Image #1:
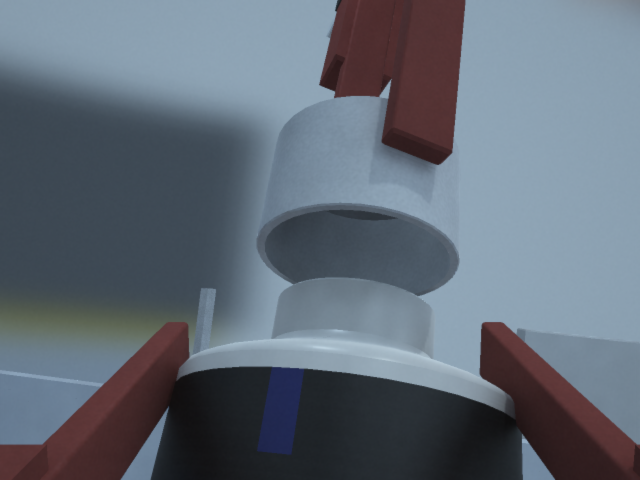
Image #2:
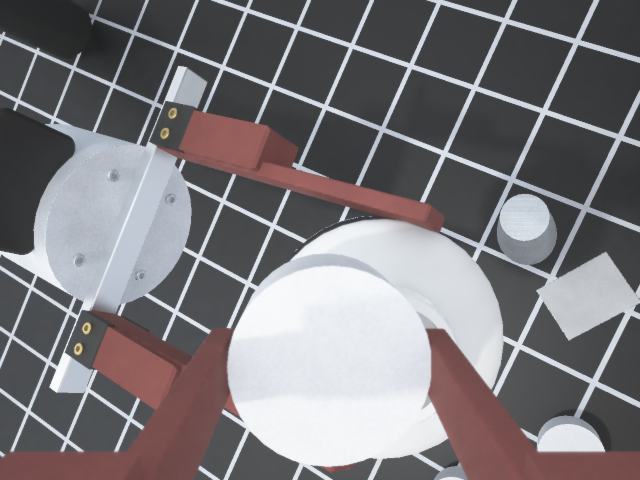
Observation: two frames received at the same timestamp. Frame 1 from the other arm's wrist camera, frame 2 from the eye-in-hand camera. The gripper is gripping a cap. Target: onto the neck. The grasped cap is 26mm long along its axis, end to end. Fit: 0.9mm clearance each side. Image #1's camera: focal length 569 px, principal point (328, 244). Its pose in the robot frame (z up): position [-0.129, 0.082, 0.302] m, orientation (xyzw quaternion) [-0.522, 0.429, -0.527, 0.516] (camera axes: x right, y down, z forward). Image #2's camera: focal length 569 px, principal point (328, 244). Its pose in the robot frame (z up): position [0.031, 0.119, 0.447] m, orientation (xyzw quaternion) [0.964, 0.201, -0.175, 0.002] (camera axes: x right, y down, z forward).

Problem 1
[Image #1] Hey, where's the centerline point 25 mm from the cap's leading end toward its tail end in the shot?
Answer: (366, 165)
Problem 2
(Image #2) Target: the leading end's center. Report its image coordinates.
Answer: (325, 336)
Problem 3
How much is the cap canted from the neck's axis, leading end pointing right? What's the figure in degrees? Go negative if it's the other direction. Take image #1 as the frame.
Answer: 0.7
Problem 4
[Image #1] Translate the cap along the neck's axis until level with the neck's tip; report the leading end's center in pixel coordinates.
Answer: (354, 276)
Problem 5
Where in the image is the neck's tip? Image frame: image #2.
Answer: (390, 362)
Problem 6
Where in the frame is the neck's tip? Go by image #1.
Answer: (356, 309)
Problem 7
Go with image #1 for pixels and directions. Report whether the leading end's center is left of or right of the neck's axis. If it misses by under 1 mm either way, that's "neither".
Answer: left
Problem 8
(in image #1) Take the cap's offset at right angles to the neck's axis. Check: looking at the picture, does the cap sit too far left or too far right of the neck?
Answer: Too far left
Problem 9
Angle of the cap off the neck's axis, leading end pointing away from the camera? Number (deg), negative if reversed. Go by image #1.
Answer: -1.9
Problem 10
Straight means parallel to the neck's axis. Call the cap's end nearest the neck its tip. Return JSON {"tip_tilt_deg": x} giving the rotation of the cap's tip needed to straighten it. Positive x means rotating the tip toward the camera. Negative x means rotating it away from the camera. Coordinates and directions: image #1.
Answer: {"tip_tilt_deg": -1.9}
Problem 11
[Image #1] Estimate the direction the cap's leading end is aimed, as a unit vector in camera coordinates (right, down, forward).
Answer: [-0.12, 0.87, -0.48]
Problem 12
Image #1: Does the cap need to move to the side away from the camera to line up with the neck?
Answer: Yes
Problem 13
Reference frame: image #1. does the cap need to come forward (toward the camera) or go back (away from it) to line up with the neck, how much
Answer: back, 18.8 mm
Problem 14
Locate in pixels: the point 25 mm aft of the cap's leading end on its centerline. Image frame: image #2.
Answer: (330, 366)
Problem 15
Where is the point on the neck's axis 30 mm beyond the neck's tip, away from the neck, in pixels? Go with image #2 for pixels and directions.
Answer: (407, 404)
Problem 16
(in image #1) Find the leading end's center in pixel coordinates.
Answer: (356, 260)
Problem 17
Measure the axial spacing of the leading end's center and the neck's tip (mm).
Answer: 3.7 mm
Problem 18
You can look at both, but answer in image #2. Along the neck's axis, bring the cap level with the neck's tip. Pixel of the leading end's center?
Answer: (325, 333)
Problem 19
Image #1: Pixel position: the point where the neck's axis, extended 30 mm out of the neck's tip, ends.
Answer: (368, 202)
